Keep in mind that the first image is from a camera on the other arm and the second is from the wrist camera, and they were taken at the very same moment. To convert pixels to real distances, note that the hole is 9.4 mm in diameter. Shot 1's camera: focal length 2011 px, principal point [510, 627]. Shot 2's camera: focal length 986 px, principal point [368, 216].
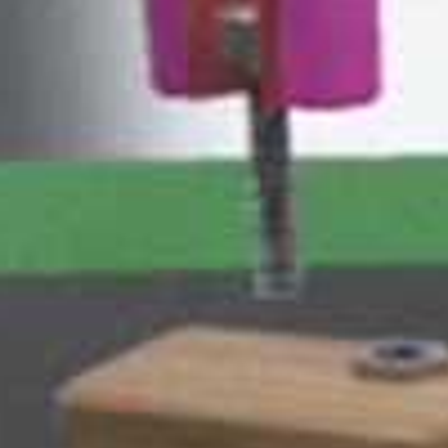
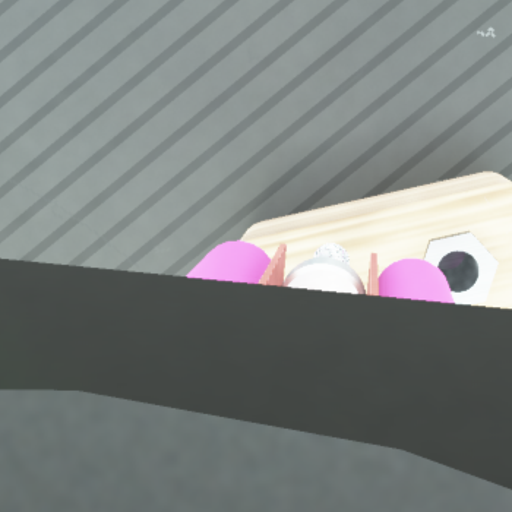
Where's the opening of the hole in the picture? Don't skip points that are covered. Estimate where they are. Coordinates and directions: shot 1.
[400, 352]

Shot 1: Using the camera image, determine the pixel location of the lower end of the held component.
[279, 290]

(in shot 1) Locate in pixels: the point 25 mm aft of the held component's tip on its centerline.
[269, 141]

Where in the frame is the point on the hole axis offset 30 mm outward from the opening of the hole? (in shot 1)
[395, 166]

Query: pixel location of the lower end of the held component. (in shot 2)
[331, 261]

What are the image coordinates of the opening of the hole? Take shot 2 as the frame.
[458, 271]

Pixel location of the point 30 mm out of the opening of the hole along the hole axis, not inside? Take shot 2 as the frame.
[474, 301]

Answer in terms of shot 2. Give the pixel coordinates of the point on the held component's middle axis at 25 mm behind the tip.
[326, 284]

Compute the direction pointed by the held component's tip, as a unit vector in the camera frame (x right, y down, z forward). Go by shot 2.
[0.00, -0.13, 0.99]

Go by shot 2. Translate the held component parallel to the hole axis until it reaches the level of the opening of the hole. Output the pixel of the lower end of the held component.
[332, 256]

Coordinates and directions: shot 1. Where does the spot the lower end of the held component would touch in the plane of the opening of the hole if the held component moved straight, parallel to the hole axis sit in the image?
[280, 326]

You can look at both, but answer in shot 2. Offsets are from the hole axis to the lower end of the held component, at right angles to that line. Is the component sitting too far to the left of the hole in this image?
Yes

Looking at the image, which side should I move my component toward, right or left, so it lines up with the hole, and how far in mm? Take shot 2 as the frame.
Right, 27.7 mm

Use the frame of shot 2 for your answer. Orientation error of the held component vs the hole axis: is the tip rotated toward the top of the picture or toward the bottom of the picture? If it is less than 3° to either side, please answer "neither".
neither

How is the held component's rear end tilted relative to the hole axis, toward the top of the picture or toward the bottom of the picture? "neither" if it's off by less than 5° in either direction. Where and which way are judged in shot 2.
neither

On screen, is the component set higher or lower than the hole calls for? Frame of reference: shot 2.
higher

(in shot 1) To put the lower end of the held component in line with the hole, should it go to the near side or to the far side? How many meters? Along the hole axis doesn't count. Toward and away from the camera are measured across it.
Near side, 0.0198 m

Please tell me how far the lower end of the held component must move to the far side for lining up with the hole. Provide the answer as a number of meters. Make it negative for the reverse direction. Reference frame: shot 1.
-0.0198
